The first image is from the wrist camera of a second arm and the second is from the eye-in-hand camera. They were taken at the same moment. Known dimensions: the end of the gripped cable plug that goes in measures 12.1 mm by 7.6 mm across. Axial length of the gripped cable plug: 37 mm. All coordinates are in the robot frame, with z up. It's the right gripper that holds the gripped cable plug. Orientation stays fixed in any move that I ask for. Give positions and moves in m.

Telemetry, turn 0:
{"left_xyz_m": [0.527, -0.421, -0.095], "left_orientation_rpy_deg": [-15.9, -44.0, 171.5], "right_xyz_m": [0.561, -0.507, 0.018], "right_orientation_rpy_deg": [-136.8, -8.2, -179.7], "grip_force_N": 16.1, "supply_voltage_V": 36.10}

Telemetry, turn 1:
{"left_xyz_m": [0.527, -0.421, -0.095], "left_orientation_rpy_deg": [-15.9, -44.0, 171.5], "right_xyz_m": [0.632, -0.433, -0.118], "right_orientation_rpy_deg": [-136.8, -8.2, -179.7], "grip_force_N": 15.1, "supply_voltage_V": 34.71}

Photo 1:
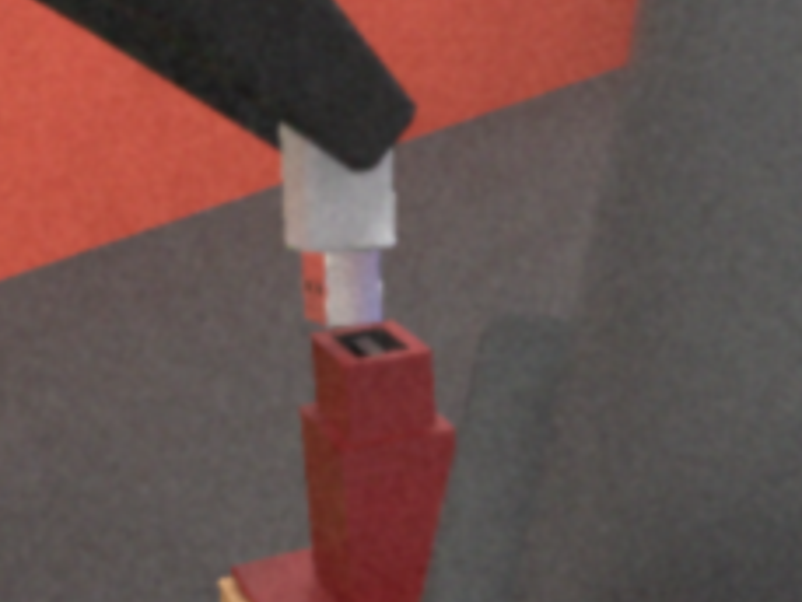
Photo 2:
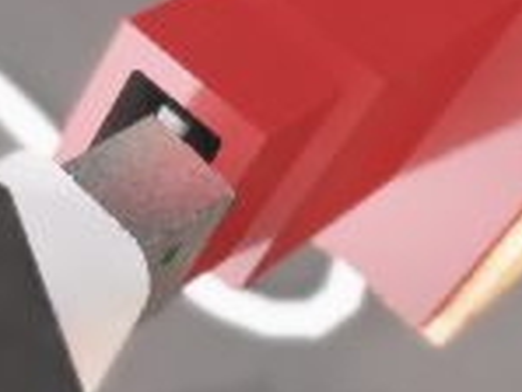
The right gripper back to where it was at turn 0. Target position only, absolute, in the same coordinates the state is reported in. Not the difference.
[0.561, -0.507, 0.018]
